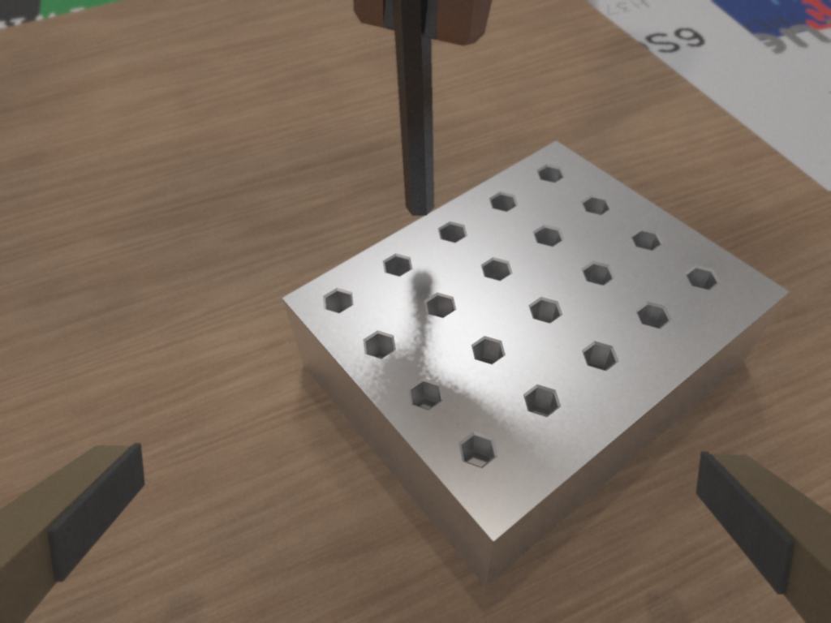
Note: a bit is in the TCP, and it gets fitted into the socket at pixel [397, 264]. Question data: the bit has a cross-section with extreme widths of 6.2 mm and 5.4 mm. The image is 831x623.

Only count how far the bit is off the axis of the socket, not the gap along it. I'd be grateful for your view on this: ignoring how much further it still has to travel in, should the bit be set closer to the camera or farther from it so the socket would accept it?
closer
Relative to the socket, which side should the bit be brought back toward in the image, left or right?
Left
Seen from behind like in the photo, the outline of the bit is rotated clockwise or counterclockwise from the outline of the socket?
counterclockwise
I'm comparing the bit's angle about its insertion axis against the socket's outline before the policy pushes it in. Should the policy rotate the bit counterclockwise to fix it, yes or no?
No.
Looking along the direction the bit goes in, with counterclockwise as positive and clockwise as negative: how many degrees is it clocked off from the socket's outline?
20°
